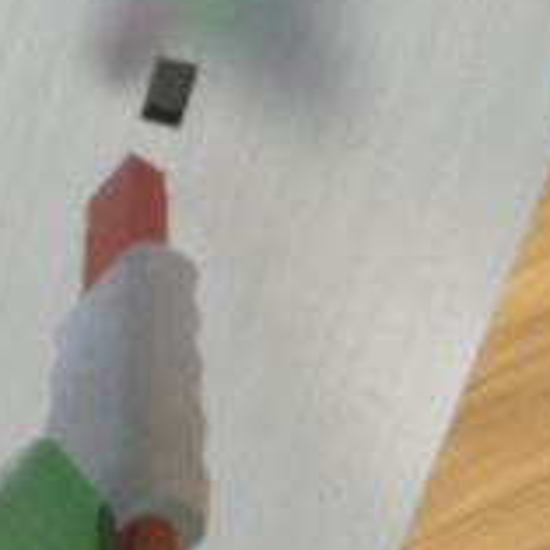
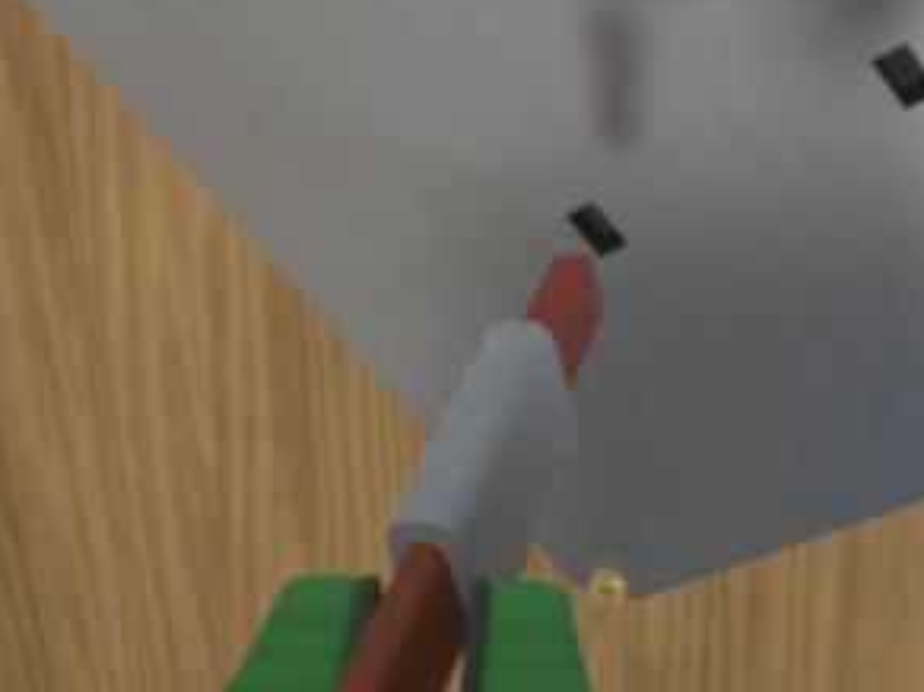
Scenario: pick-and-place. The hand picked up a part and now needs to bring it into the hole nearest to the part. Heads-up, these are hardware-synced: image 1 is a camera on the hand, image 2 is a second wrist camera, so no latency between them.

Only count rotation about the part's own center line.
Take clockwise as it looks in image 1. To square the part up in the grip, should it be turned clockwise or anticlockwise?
clockwise
